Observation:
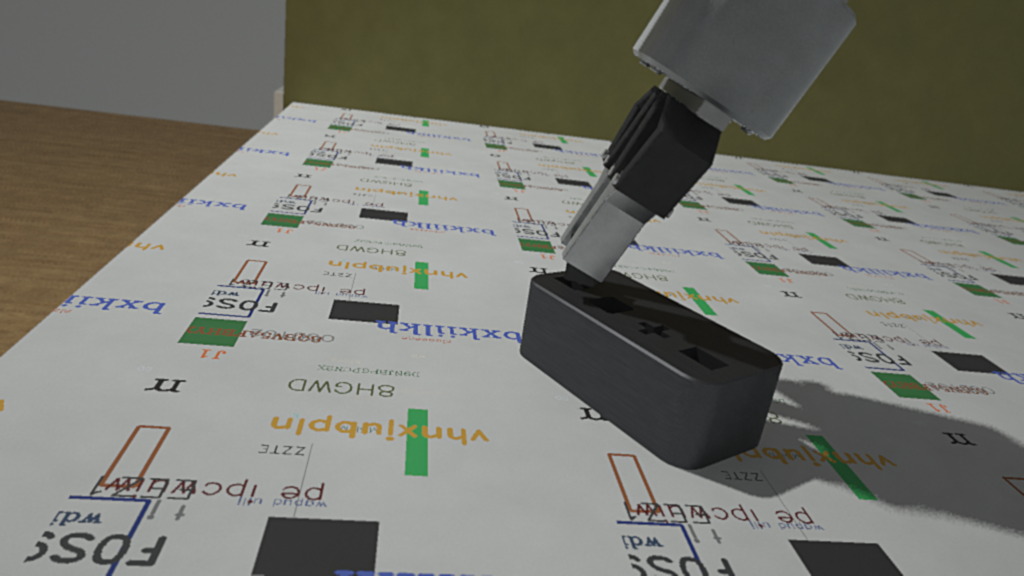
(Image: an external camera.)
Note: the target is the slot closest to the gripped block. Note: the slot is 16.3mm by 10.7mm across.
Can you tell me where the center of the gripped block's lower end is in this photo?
(581, 281)

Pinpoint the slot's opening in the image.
(572, 282)

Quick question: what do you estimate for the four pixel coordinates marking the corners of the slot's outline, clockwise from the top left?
(552, 277), (570, 275), (592, 287), (574, 290)

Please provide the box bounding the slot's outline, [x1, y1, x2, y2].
[552, 275, 592, 290]

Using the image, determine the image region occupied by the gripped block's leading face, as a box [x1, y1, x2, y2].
[565, 275, 596, 287]

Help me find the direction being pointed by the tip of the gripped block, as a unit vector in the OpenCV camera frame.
[-0.14, 0.92, 0.36]

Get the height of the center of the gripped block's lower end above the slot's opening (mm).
3.0 mm

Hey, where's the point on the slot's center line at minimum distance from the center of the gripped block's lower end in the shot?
(573, 276)

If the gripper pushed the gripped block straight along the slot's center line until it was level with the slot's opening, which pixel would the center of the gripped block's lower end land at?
(580, 287)

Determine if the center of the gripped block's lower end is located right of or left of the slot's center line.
right

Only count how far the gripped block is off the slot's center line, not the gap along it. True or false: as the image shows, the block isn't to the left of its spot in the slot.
True

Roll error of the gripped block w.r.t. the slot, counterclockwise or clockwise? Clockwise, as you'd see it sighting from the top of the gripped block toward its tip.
counterclockwise

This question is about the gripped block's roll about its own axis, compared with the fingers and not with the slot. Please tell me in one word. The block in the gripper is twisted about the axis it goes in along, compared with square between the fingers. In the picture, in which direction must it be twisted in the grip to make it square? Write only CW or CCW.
CCW

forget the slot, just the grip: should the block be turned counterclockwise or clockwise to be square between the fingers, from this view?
counterclockwise

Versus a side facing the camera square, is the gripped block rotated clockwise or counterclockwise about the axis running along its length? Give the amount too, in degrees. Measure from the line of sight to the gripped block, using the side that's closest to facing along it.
clockwise, 18°

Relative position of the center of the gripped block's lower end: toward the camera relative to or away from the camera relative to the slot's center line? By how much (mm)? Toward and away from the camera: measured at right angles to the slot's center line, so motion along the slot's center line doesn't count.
toward, 4.3 mm
